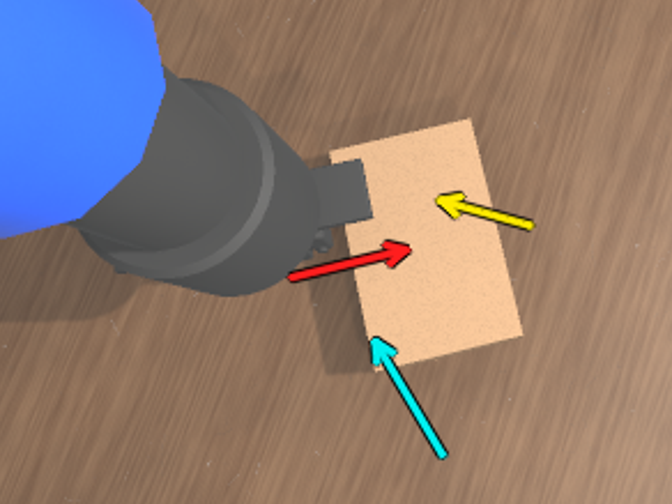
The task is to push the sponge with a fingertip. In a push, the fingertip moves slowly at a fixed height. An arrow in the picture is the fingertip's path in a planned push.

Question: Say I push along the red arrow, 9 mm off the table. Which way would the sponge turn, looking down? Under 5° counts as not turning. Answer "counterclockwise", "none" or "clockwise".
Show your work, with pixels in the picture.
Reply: The push goes from (291, 277) to (406, 249).
In the picture, it goes mostly right.
The center of mass is at (427, 246).
The push's line passes through the center of mass.
Pushing right, through the center of mass, slides it with almost no turn.
Answer: none
